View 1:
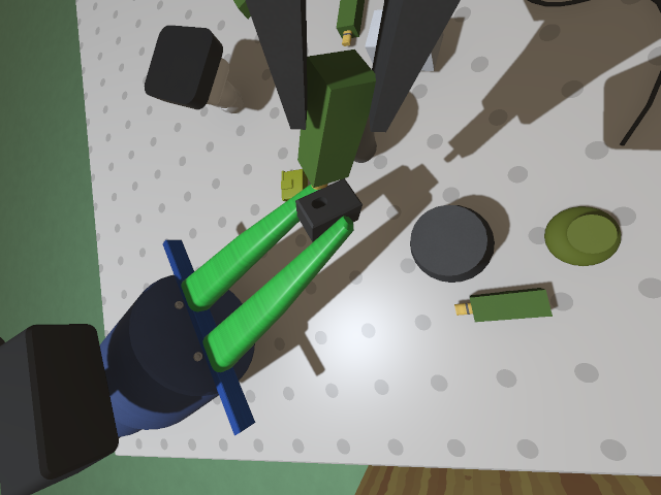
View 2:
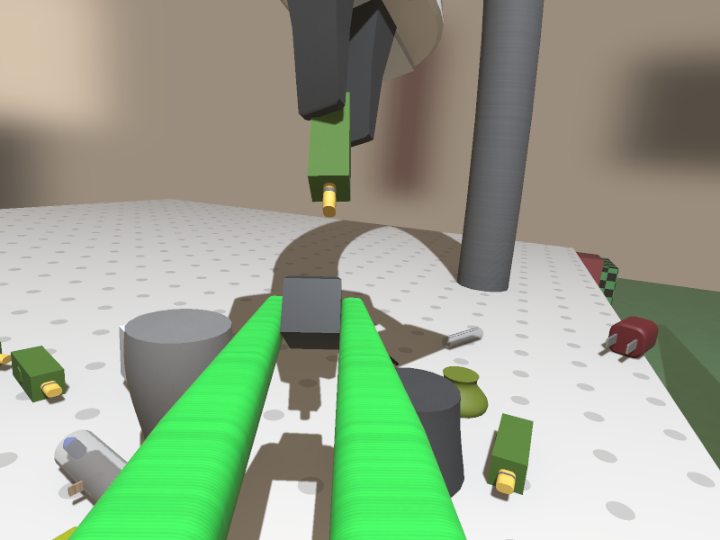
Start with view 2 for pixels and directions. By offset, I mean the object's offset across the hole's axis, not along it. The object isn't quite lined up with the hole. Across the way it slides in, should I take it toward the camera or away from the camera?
away
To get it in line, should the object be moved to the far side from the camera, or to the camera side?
To the far side from the camera, 3.2 mm.
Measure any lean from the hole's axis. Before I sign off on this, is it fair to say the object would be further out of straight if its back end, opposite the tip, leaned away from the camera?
Yes
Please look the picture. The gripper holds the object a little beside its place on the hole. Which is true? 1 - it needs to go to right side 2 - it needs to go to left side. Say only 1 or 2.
2
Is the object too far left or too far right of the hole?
right
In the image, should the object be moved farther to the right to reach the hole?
No
